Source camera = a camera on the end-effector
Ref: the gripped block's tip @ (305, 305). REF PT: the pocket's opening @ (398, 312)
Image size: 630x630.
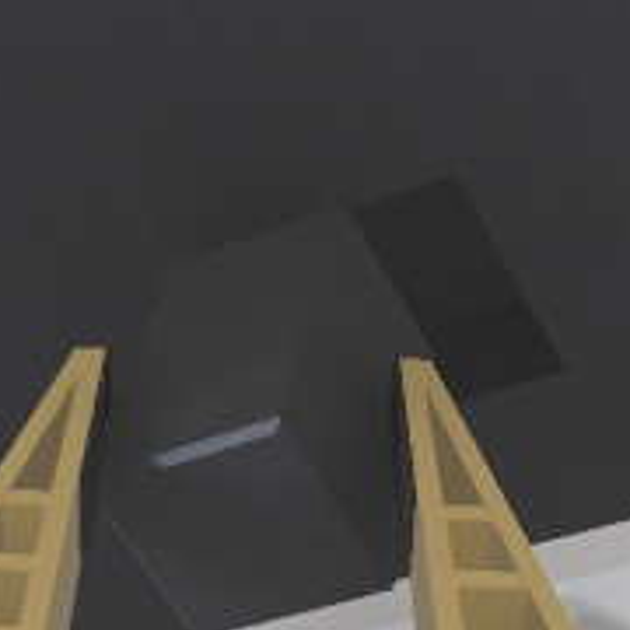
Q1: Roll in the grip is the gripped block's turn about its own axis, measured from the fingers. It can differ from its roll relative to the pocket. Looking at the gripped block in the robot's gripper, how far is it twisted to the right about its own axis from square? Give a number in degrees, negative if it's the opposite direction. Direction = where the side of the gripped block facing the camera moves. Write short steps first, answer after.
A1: Across its tip, its midline runs from (230, 331) to (384, 278)
Square in the fingers, that would run from (218, 293) to (393, 318)
So it's rolled about 31° to the left
Final answer: -31

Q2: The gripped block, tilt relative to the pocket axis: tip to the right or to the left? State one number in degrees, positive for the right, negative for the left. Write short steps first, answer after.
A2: Tip at (305, 305)
30 mm back along its center line: (242, 517)
If it were straight, that would be at (241, 517)
The difference has a component of 0.3 px to the right
At about 12.18 px/mm, that's 0.3 / 12.18 = 0.0 mm
Its tail end leans asin(0.0 / 30) = 0° that way
Final answer: 0

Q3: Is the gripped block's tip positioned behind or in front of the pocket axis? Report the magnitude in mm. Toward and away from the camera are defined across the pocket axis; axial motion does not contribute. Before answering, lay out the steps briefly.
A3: Tip at (305, 305), pocket at (398, 312)
Gap along the axis ≈ 4.9 mm
Pushed straight in, it lands at (314, 277)
Its miss has a component of 11.7 px toward the viewer
Scale that way ≈ 8.07 px/mm
Offset = 11.7 / 8.07 = 1.4 mm
Final answer: 1.4 mm in front

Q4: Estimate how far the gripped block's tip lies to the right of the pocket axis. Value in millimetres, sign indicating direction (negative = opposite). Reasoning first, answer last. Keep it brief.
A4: Tip at (305, 305), pocket at (398, 312)
Gap along the axis ≈ 4.9 mm
Pushed straight in, it lands at (314, 277)
Its miss has a component of 90.2 px to the left
Scale that way ≈ 10.03 px/mm
Offset = 90.2 / 10.03 = 9.0 mm
Final answer: -9.0
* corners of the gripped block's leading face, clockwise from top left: (187, 264), (341, 207), (424, 347), (272, 396)
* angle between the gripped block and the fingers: 13°
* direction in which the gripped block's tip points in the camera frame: [0.21, -0.49, 0.85]
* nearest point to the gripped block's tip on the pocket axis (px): (392, 341)
